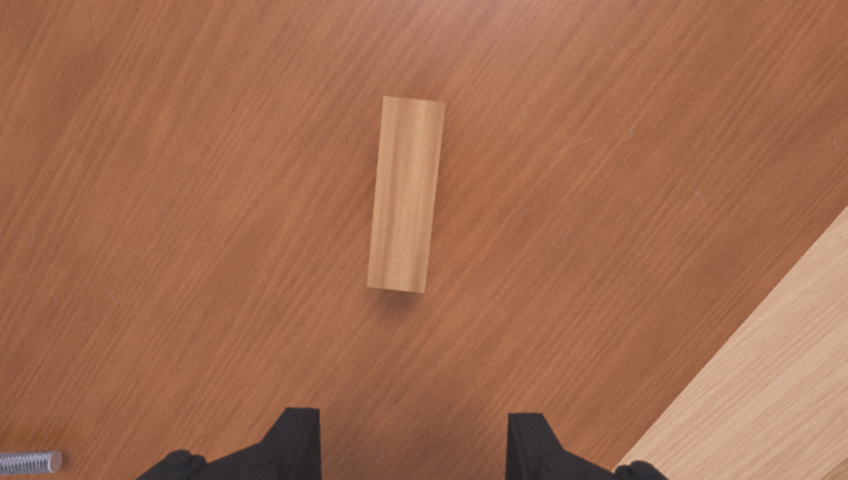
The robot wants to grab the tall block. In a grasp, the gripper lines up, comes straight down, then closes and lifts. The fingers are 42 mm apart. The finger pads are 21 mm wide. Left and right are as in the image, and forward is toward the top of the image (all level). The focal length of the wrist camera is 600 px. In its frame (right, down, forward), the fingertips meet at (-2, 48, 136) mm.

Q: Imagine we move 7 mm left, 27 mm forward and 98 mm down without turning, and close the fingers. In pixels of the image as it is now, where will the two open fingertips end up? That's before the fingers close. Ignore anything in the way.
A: (348, 236) and (460, 238)

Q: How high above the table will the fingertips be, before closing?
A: 34 mm

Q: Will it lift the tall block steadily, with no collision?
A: Yes

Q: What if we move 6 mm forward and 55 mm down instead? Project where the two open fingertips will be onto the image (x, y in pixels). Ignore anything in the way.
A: (353, 335) and (486, 337)

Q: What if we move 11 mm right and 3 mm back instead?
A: (370, 461) and (554, 466)

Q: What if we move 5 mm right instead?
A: (344, 450) and (529, 455)

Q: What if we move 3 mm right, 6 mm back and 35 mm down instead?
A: (355, 399) and (502, 402)
